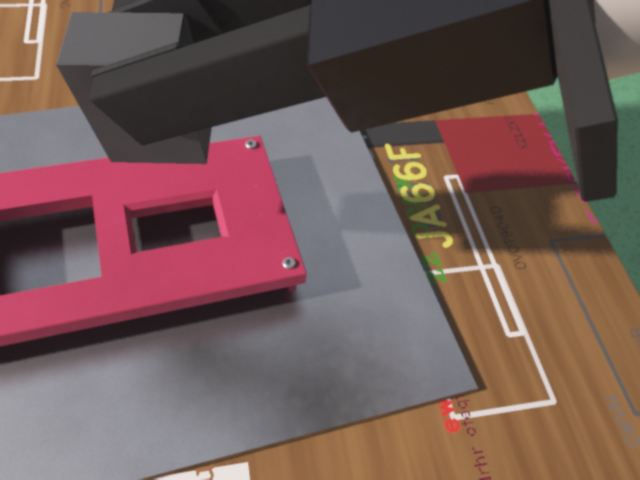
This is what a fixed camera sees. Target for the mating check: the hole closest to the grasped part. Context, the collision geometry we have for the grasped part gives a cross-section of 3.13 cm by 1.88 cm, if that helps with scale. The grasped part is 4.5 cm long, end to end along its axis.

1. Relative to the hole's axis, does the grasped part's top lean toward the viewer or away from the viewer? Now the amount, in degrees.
Toward, 7°

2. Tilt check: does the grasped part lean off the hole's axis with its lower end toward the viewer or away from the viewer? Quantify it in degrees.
Away, 7°

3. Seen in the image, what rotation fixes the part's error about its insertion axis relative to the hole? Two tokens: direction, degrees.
anticlockwise 18

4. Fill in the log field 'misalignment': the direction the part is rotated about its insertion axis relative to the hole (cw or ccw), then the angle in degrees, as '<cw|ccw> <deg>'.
cw 18

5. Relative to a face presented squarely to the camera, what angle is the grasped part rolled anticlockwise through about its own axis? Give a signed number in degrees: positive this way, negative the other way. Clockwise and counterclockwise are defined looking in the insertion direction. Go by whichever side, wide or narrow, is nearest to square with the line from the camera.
-26

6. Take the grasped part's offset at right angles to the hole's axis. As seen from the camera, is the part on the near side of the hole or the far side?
far

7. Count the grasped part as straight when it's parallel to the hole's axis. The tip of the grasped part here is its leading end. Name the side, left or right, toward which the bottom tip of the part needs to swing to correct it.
left

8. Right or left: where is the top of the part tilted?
left

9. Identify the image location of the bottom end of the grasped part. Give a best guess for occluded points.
(163, 140)

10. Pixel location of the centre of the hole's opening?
(175, 220)

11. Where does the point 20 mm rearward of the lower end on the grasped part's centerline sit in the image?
(147, 100)

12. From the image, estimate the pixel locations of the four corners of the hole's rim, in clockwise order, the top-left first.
(129, 207), (212, 193), (222, 233), (135, 249)

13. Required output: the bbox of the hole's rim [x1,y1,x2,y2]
[129, 193, 222, 249]

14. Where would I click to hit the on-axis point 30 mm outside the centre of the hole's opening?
(167, 168)

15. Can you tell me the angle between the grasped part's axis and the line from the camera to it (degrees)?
39°

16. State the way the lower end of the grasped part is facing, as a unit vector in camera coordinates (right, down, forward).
[0.02, 0.45, 0.89]

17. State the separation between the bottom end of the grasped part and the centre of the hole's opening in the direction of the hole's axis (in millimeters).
42.6 mm

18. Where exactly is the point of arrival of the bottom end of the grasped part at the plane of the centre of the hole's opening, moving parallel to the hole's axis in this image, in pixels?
(175, 218)
